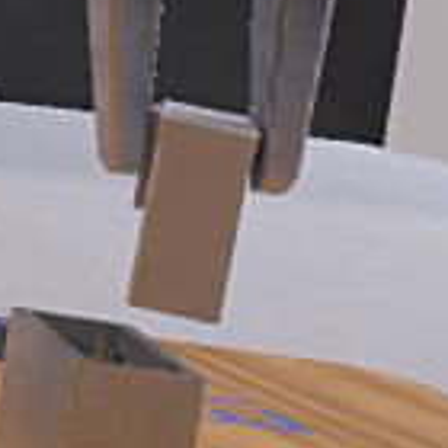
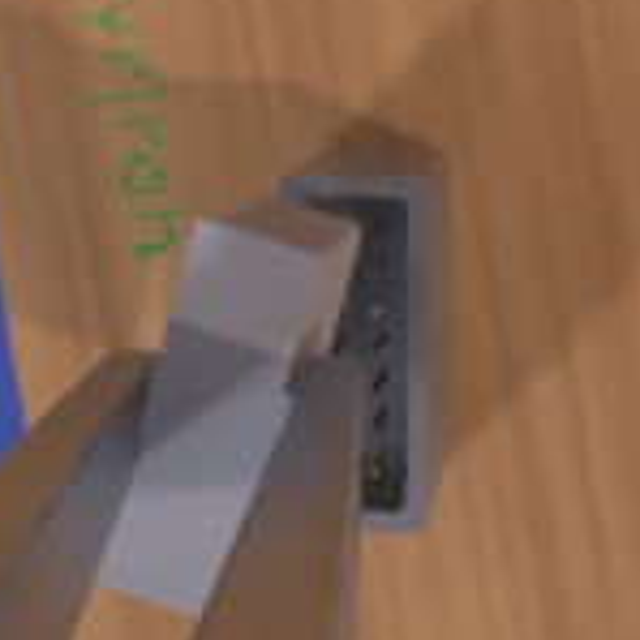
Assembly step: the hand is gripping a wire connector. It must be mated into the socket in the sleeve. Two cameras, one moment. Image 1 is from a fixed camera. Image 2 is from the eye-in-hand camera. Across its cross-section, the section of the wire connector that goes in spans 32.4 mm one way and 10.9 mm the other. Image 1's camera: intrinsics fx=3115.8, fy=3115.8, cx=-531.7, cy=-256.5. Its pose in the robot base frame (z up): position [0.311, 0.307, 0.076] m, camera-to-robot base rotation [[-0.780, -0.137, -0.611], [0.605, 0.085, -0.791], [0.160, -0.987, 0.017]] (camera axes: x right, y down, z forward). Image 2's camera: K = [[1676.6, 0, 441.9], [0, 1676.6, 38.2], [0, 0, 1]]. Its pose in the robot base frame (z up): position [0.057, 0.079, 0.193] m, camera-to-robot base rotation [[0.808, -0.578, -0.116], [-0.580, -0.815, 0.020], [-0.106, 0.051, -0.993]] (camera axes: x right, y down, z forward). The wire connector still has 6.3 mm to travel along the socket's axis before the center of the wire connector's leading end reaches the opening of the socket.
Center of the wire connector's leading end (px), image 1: (173, 299)
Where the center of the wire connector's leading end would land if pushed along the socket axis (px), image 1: (165, 351)

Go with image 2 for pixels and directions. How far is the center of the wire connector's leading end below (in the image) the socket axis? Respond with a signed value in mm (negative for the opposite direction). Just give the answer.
-0.6

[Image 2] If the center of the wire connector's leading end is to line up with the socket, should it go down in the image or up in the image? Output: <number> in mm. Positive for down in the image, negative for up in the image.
0.6

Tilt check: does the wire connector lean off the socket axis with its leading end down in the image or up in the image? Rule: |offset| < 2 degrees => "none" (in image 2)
none
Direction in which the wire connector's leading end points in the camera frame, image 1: [-0.20, 0.98, -0.01]
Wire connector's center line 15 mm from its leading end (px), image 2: (230, 399)
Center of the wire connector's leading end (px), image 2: (270, 361)

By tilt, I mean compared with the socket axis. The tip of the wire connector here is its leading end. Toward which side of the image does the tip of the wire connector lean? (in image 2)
Right

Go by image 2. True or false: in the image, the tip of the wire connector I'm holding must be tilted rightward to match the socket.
False
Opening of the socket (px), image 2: (352, 354)
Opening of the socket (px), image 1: (105, 341)

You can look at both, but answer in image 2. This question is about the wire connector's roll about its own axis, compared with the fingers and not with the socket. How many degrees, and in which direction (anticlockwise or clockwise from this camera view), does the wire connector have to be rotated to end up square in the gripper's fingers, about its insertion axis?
15°, anticlockwise

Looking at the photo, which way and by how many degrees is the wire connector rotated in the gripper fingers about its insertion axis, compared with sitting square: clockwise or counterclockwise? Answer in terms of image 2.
clockwise, 15°
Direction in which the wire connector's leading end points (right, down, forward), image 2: [0.14, -0.04, 0.99]
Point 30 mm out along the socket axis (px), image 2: (296, 437)

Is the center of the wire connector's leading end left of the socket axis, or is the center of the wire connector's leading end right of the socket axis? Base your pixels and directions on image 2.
Left

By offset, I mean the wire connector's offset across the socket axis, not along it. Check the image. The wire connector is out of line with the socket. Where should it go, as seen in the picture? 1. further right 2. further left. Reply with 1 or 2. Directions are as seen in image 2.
1
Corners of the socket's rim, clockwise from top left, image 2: (298, 194), (408, 197), (406, 513), (297, 508)

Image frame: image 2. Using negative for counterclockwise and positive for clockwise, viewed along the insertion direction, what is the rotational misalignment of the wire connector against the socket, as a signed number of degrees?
+15°

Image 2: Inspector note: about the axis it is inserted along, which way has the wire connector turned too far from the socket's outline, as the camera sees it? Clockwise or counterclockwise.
clockwise
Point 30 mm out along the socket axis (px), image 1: (143, 96)
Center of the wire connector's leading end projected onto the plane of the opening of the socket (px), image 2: (283, 346)
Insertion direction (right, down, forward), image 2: [0.11, -0.05, 0.99]
